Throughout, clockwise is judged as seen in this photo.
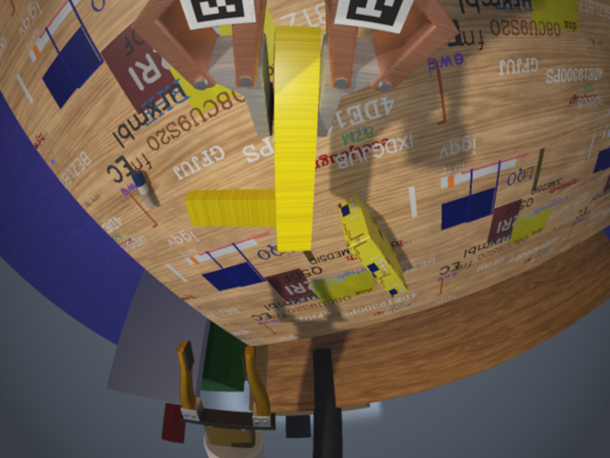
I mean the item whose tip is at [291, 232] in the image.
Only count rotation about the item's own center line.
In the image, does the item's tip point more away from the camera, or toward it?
Away
